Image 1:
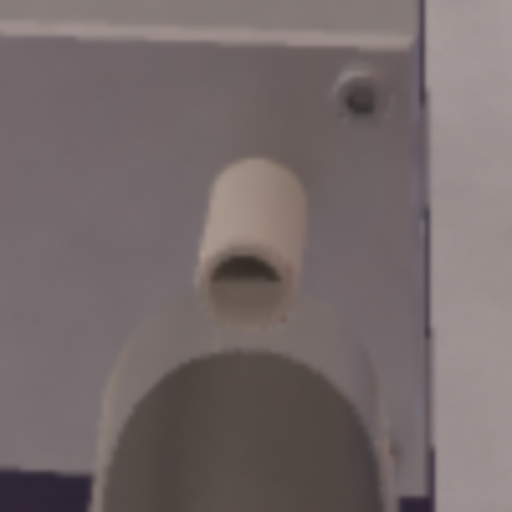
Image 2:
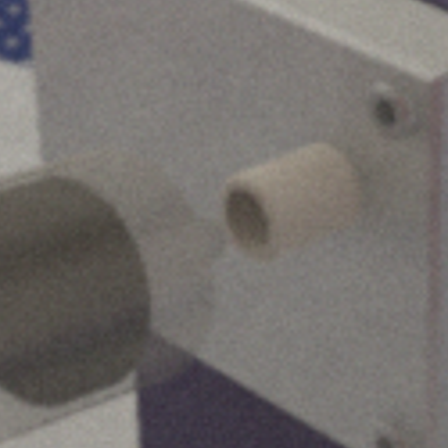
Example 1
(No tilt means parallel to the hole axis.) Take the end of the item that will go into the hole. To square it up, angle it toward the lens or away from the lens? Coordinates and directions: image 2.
Toward the lens
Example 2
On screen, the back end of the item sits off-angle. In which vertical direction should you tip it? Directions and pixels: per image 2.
Down
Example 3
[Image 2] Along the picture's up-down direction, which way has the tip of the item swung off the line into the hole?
Downward
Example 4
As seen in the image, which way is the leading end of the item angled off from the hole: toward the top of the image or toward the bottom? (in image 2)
bottom
